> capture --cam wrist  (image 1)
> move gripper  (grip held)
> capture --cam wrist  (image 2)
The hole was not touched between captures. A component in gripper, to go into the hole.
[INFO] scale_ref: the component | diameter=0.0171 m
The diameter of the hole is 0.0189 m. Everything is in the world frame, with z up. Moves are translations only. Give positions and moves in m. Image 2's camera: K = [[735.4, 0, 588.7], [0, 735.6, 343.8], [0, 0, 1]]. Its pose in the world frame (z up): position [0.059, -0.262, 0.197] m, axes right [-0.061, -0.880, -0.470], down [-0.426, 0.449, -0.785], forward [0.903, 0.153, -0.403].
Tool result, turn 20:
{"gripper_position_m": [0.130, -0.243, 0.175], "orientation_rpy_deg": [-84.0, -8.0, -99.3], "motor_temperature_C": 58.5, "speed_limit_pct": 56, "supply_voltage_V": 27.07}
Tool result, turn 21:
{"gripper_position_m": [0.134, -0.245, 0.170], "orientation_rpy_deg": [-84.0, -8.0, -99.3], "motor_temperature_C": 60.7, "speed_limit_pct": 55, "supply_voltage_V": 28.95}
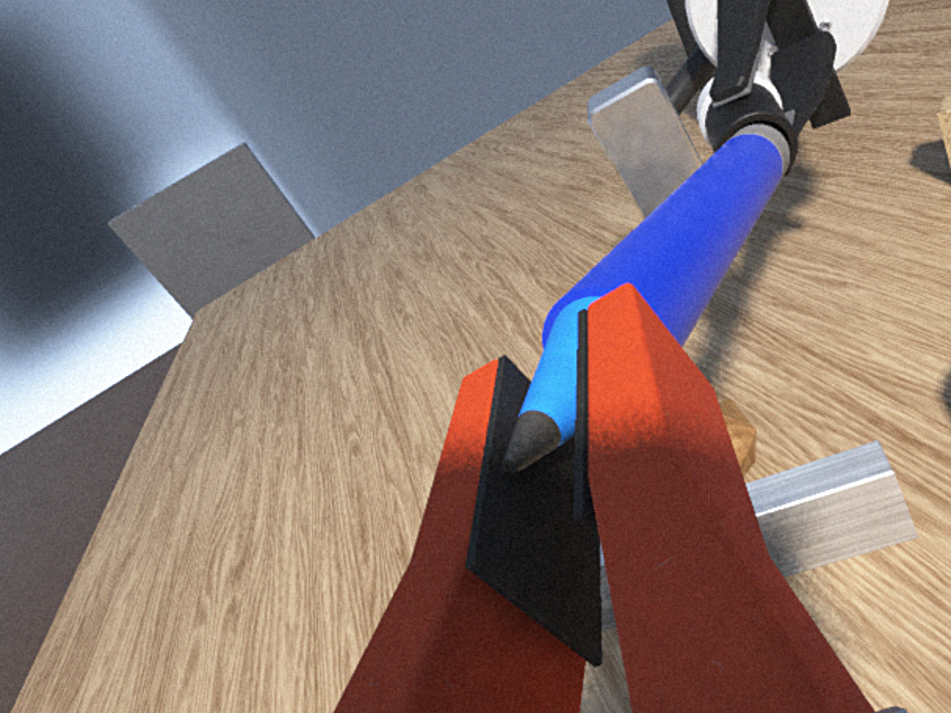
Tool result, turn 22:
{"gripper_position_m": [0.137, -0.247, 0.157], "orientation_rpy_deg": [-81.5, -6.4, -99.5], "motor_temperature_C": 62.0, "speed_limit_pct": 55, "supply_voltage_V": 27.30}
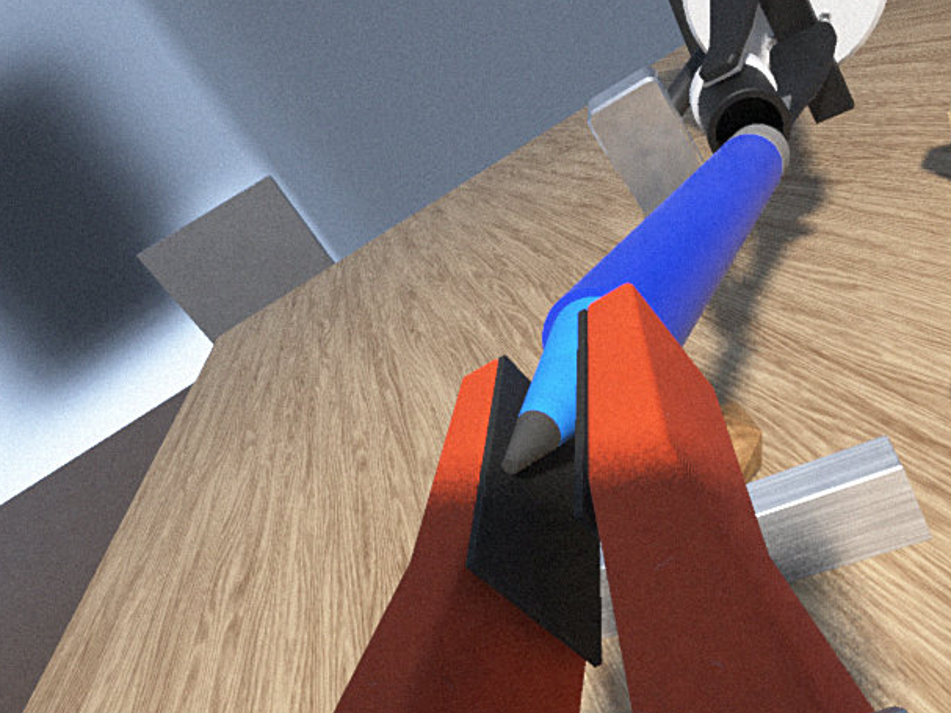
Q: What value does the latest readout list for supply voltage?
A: 27.30 V
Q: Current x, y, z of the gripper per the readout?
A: [0.137, -0.247, 0.157]
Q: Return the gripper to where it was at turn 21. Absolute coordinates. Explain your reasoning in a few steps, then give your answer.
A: Now at [0.137, -0.247, 0.157]
Move by [-0.003, 0.002, 0.013]
x: 0.137 - 0.003 = 0.134
y: -0.247 + 0.002 = -0.245
z: 0.157 + 0.013 = 0.170
So: [0.134, -0.245, 0.170]
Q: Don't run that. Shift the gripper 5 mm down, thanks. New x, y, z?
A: [0.137, -0.247, 0.152]
